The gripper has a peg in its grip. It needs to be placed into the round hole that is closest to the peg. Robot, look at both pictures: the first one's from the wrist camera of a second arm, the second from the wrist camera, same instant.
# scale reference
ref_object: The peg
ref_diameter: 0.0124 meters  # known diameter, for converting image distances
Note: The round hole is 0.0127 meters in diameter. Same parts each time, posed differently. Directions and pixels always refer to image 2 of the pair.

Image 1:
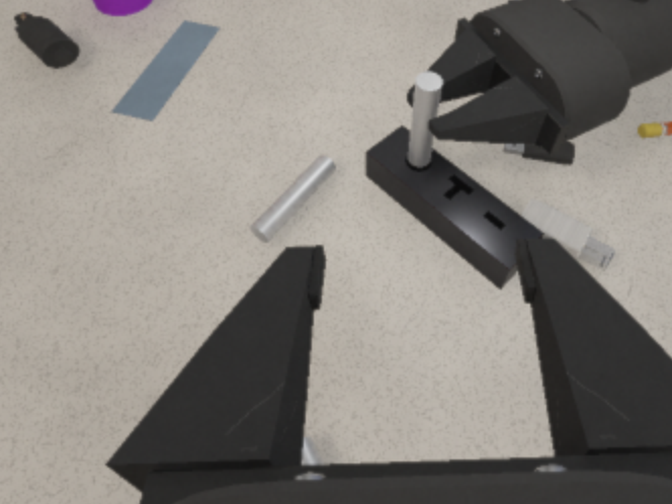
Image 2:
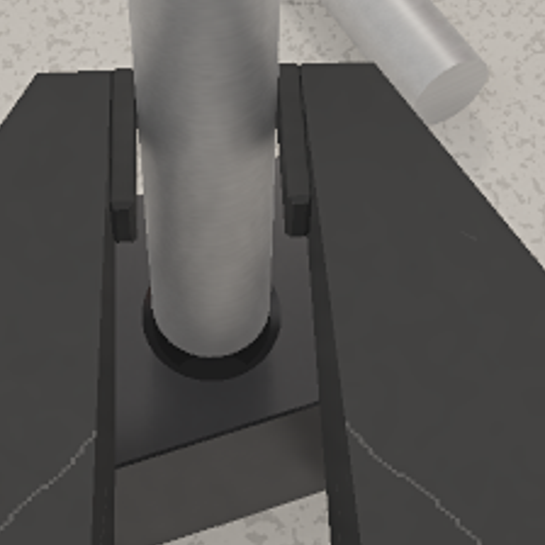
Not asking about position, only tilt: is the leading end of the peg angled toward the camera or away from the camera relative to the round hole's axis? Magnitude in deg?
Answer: 0°

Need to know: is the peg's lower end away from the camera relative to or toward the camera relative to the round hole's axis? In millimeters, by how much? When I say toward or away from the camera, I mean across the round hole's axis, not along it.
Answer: 0 mm

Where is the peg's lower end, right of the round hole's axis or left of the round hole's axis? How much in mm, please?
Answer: 0 mm

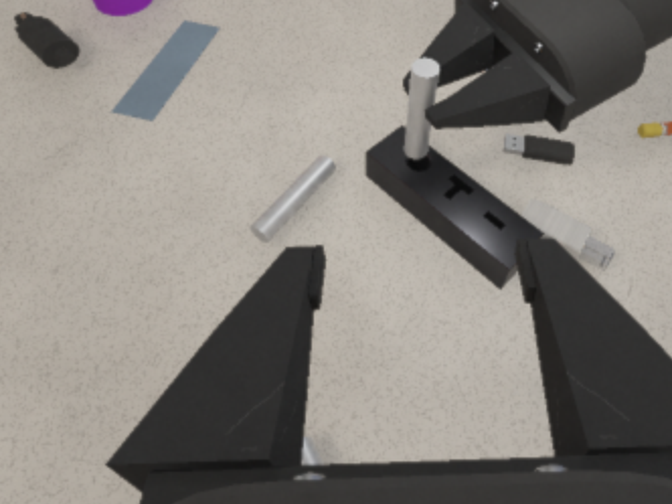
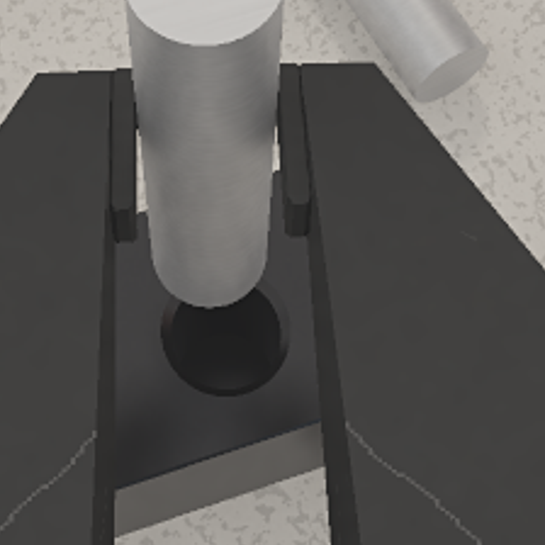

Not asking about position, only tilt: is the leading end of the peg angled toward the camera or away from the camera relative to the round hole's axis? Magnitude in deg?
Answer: 0°

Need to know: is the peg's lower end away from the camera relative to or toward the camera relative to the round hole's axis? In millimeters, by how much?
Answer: away, 4 mm

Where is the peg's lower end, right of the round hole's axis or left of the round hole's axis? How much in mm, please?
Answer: left, 2 mm

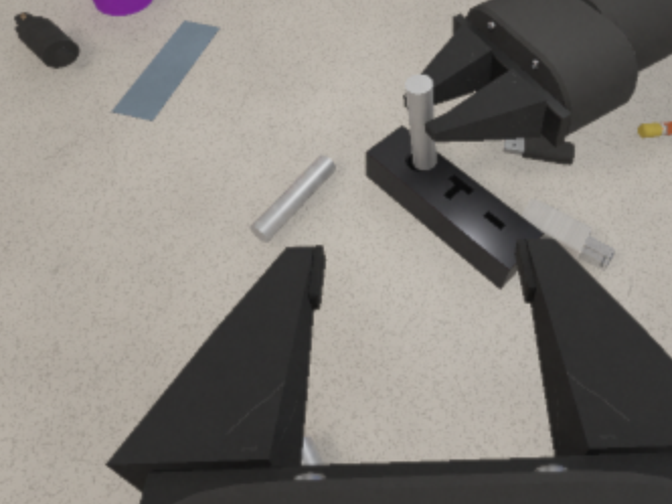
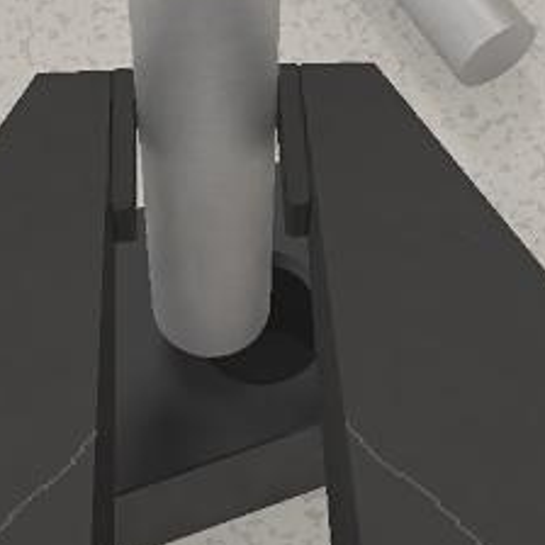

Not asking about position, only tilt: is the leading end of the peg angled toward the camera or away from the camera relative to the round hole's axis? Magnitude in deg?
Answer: toward, 6°

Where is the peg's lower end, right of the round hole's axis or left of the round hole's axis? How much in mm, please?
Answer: left, 5 mm
